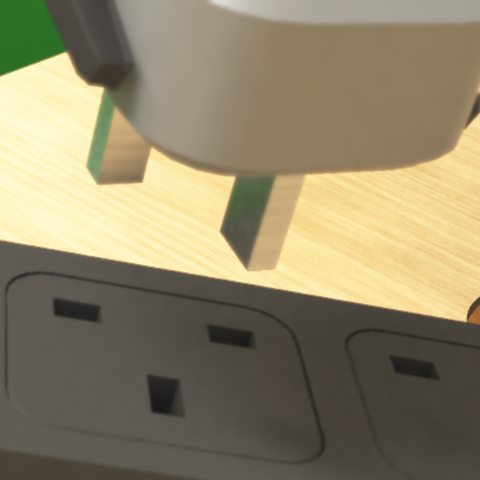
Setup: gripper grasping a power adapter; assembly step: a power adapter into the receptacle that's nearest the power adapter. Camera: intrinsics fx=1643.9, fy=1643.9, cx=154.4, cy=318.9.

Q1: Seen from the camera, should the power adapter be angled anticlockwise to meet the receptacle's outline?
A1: No

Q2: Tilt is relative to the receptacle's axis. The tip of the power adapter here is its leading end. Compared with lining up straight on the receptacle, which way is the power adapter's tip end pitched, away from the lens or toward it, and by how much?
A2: Away from the lens, 5°

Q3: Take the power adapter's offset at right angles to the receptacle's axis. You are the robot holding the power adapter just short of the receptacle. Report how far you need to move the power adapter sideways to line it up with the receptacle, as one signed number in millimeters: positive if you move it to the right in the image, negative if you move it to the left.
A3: -1.9 mm

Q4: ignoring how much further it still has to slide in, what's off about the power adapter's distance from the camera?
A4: it's too close

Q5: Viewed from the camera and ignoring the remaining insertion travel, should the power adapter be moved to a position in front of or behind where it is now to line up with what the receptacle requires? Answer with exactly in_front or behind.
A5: behind
